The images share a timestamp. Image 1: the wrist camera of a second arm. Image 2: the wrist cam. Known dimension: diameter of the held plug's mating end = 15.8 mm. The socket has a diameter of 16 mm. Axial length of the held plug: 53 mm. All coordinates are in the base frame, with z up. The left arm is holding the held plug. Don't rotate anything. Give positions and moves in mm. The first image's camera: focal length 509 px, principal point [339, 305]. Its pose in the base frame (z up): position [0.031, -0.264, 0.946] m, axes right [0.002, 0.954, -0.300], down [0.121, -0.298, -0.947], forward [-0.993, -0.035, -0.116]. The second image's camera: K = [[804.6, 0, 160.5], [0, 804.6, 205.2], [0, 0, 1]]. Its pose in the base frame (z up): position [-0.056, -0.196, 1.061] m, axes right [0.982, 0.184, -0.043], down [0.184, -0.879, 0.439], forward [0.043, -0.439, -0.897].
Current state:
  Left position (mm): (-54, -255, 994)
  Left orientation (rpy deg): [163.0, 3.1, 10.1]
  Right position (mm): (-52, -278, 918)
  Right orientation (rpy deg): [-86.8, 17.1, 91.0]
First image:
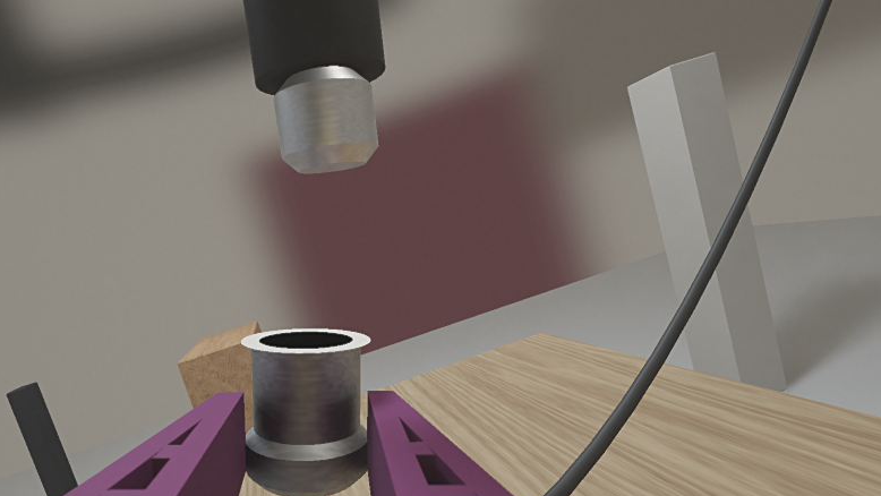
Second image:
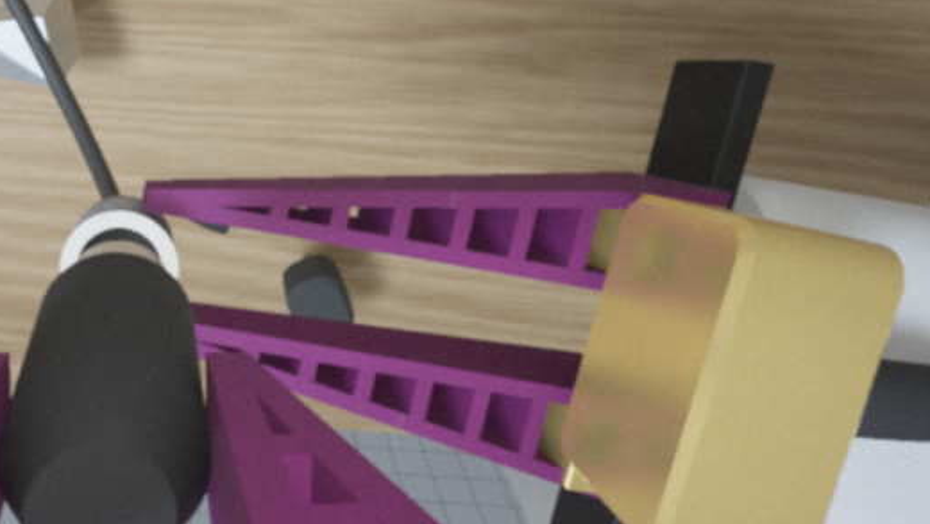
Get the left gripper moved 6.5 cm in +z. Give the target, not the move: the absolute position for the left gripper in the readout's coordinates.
(-54, -255, 1059)
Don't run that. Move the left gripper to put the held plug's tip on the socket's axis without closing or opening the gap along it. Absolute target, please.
(-54, -259, 995)
